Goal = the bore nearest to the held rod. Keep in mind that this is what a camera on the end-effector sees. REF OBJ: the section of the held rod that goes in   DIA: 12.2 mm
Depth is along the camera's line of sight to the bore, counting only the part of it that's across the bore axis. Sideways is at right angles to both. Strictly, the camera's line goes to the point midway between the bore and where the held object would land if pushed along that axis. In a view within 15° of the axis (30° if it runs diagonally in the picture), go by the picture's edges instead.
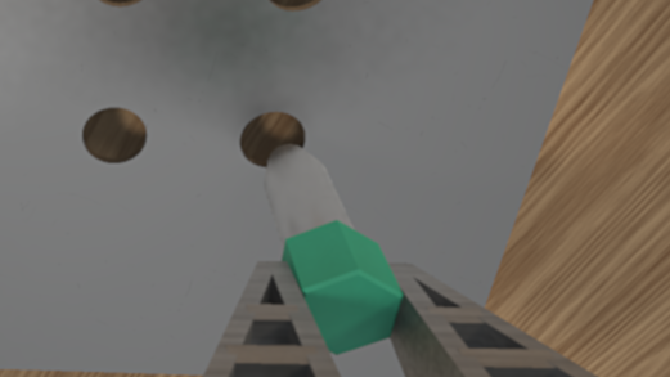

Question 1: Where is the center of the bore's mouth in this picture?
(272, 140)
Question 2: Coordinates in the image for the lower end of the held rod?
(287, 160)
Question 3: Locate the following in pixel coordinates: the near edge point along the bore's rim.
(262, 114)
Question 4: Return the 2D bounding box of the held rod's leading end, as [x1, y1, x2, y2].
[268, 144, 307, 176]
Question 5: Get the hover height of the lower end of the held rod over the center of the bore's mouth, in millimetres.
4.8
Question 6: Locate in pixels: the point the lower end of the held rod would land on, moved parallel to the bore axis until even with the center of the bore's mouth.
(282, 148)
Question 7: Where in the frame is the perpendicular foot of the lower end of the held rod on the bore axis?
(277, 152)
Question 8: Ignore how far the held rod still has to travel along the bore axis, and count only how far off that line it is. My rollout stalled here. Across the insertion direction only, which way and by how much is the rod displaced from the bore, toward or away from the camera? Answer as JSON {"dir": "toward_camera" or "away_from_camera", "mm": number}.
{"dir": "away_from_camera", "mm": 2.8}
